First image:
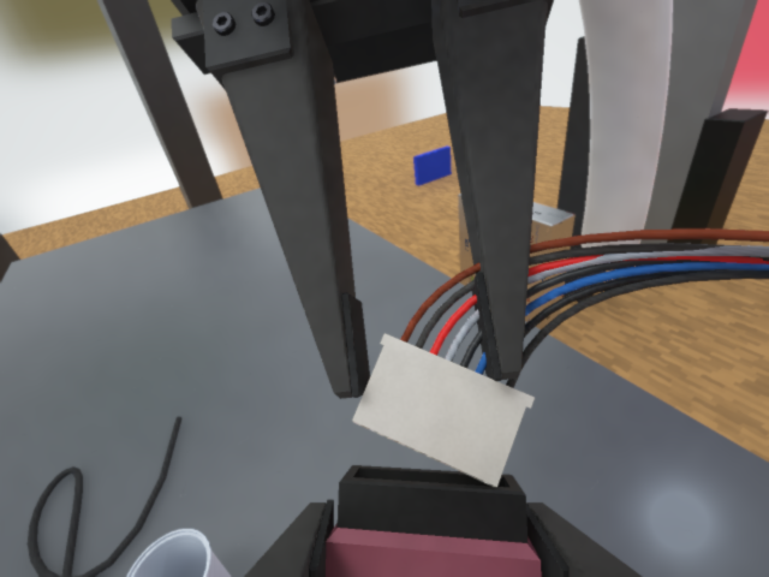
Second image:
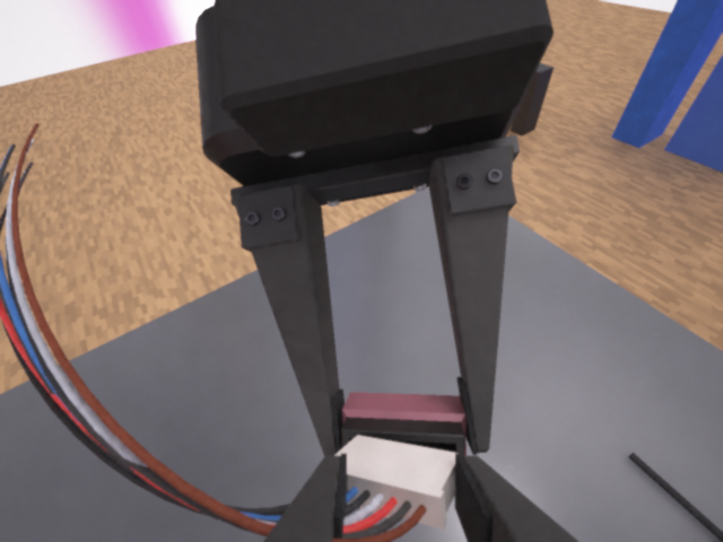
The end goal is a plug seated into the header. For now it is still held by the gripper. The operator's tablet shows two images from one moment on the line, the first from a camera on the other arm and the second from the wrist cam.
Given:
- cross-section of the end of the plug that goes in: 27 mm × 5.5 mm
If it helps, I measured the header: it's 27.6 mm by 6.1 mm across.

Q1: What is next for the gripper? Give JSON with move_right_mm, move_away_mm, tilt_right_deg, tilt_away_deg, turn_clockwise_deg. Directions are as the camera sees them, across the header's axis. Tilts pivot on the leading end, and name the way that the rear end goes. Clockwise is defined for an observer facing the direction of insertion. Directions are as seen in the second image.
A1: {"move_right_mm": -1.2, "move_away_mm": 2.5, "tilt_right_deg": 22, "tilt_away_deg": -3, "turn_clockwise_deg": 5}
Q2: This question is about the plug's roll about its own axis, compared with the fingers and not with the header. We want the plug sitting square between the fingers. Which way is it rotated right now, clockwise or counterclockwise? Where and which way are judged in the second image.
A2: Right now it's rotated counterclockwise, by 7°.
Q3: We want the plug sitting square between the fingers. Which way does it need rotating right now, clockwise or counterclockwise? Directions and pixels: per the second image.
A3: It needs rotating clockwise, by 7°.
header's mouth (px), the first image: (429, 477)
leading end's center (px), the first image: (421, 450)
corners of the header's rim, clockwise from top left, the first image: (359, 467), (504, 476), (510, 487), (352, 477)
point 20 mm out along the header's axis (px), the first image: (429, 366)
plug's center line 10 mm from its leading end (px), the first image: (442, 397)
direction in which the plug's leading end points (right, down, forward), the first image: [-0.39, 0.91, -0.13]
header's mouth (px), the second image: (401, 452)
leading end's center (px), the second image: (406, 454)
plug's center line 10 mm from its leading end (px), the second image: (388, 477)
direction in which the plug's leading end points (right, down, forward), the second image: [0.51, -0.06, 0.86]
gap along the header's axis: 5.1 mm
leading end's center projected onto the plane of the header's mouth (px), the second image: (407, 443)
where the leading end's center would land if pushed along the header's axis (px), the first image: (421, 480)
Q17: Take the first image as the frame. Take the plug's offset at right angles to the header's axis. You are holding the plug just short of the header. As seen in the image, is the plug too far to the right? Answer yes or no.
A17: No
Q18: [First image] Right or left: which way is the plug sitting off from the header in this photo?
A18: left
